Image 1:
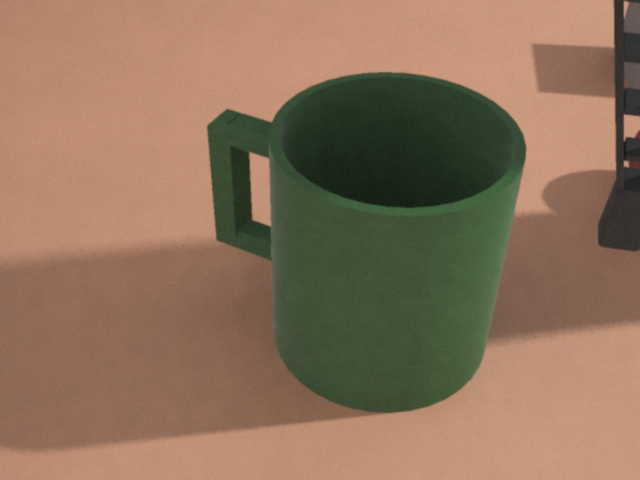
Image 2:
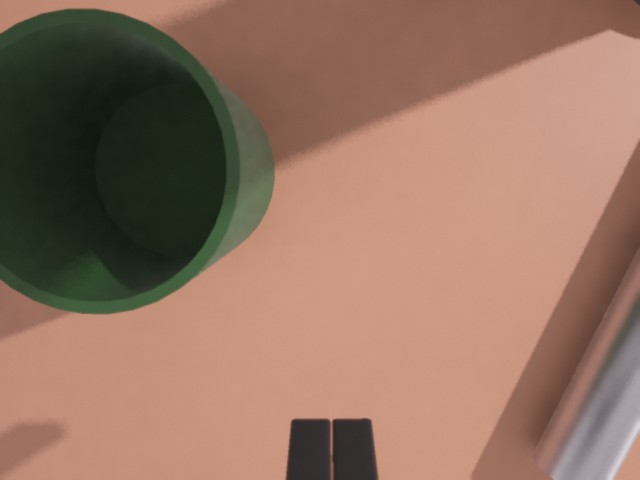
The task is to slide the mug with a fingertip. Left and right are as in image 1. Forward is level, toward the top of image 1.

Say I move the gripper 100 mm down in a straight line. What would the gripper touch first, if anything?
Nothing
